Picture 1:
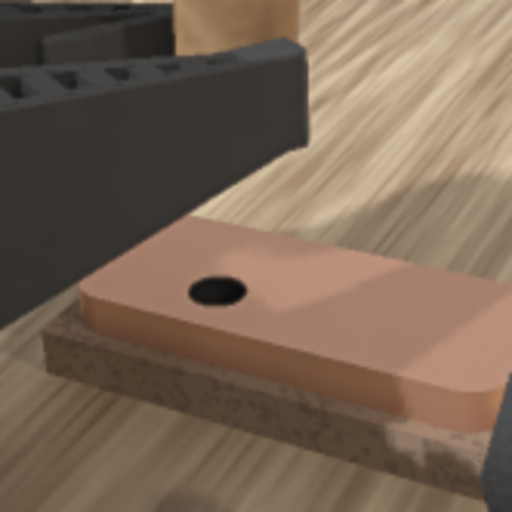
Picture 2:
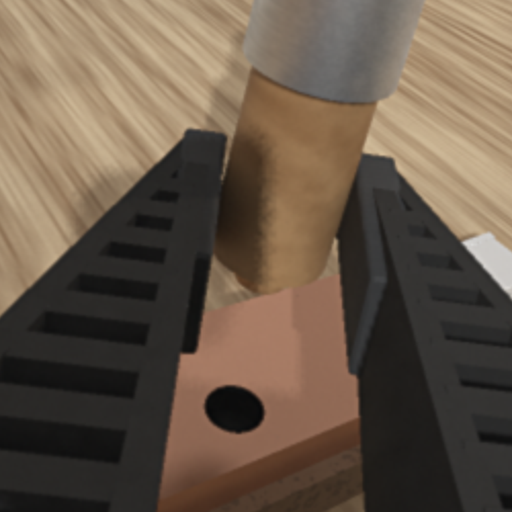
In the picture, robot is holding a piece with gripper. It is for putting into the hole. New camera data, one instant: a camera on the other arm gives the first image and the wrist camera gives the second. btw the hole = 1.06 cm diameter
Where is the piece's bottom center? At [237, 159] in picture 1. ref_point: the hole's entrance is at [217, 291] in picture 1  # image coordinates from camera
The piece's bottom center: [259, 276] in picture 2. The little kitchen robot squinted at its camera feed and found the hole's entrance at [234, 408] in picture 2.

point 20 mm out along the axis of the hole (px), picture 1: [213, 189]
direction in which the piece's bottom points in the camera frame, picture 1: [0.00, 0.87, 0.49]
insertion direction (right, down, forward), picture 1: [0.03, 0.89, 0.46]
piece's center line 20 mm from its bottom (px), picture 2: [288, 175]
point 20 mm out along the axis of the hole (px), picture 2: [255, 316]
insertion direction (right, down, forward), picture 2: [-0.19, 0.91, 0.38]
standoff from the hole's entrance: 24.1 mm
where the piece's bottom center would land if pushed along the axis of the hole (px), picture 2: [235, 386]
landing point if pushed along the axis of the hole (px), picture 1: [242, 282]

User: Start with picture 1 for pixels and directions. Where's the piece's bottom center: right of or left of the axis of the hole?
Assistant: right

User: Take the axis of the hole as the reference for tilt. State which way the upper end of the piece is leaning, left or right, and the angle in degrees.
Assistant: Right, 2 degrees

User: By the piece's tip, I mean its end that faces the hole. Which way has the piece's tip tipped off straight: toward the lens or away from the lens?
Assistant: Away from the lens, by 2°.

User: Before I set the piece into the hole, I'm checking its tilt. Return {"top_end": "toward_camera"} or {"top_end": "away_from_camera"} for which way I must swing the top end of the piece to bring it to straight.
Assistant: {"top_end": "away_from_camera"}

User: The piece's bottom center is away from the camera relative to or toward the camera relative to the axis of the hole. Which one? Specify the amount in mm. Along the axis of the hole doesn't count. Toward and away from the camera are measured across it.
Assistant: 2.4 mm away

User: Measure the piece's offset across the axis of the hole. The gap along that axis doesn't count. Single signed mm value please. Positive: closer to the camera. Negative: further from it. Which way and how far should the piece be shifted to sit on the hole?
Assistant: 2.4

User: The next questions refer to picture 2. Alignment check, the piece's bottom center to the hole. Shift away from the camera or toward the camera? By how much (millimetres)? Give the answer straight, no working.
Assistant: 4.9 mm toward
